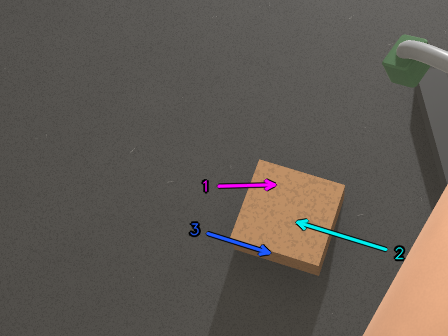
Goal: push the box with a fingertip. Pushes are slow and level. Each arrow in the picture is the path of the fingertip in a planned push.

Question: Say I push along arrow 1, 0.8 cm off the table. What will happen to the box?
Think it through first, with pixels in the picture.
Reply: The push goes from (219, 186) to (274, 184).
In the picture, it goes mostly right.
The center of mass is at (289, 217).
The push's line passes above the center of mass.
Pushing right, above the center of mass, turns it clockwise.
Answer: It slides, and turns clockwise by about 20° (seen from above).
